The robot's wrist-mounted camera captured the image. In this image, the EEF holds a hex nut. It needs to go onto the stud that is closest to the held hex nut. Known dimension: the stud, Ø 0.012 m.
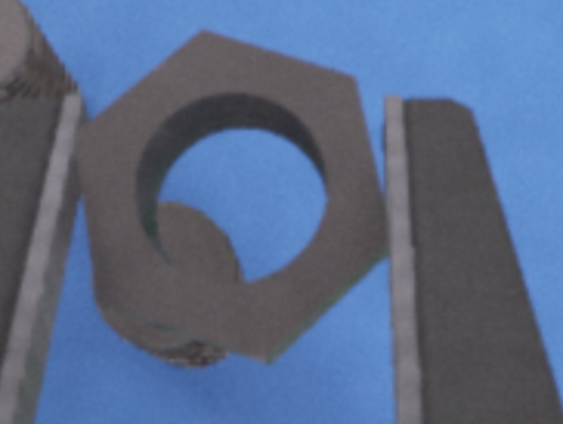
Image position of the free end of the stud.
(163,273)
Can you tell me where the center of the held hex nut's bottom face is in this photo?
(242,212)
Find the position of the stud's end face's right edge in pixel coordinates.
(235,273)
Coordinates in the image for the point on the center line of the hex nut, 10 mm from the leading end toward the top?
(231,185)
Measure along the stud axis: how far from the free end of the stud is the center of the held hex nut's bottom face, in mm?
Hard to tell when looking along the axis: roughly 7 to 18 mm. A look from the side would settle it.
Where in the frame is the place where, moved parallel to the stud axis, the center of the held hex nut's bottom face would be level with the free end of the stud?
(247,232)
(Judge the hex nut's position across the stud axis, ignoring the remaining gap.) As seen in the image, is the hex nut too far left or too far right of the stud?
Too far right
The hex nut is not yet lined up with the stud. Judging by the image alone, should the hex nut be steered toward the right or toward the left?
Toward the left
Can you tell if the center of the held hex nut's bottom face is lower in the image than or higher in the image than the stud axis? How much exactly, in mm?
3 mm higher
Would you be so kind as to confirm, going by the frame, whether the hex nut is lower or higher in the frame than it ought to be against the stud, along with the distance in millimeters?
Higher, 3 mm
